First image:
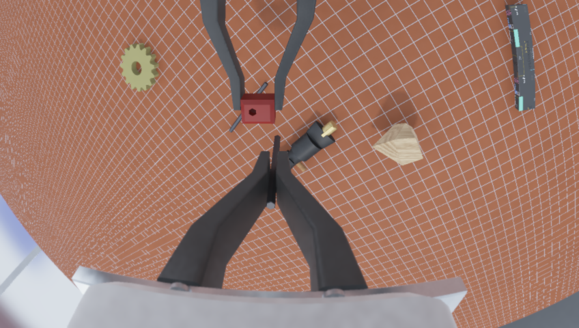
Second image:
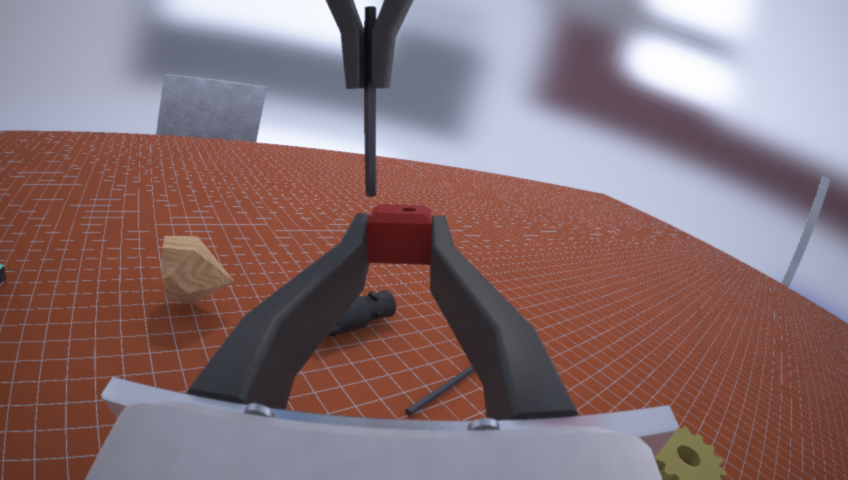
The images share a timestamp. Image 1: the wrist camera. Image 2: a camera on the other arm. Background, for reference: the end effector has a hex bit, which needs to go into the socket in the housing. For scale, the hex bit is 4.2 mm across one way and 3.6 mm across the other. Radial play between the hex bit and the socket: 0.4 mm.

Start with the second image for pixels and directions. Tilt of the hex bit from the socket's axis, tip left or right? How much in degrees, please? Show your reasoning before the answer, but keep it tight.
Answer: Tip at [371, 195]
50 mm back along its center line: [369, 54]
If it were straight, that would be at [372, 55]
The difference has a component of 2.5 px left
At about 2.94 px/mm, that's 2.5 / 2.94 = 0.9 mm
Its rear end leans asin(0.9 / 50) = 1° that way, so its tip points right
Answer: 1° right
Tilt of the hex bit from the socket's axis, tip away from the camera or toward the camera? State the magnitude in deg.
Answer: 2° away
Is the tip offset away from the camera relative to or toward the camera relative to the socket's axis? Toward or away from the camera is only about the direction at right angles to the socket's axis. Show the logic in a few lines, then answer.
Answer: The second image: tip at [371, 195], socket at [409, 209]
The first image: tip at [277, 137], socket at [252, 112]
Let g be the gap along the axis, d the offset away from the second image's camera, and s the offset to the right in the second image
s ≈ -13.0 mm
In the second image it looks 4.8 mm out along the axis: 0.96 g + 0.27 d + 0.01 s = 4.8
In the first image it looks 9.0 mm out along the axis: 0.38 g + 0.82 d + 0.43 s = 9.0
Solving: g = 0.2 mm, d = 17.7 mm
Answer: Away
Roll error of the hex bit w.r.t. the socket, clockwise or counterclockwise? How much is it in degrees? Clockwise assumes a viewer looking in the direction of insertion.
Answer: Can't tell exactly from this view: somewhere between 13° clockwise and 23° counterclockwise. I'd look again from closer, or from another side.
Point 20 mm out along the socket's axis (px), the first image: [247, 125]
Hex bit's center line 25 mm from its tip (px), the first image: [275, 156]
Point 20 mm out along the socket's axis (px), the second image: [410, 147]
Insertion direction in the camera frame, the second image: [-0.03, 0.94, 0.34]
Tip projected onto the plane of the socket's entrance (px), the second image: [371, 196]
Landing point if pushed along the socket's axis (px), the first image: [277, 137]
